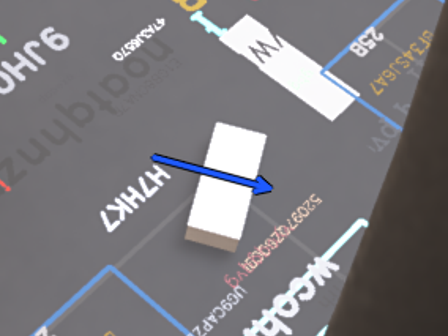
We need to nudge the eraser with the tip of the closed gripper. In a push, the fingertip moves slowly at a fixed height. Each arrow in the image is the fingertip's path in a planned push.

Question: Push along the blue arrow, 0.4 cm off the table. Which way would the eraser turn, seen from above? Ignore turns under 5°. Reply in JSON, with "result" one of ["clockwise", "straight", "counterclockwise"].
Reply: {"result": "clockwise"}
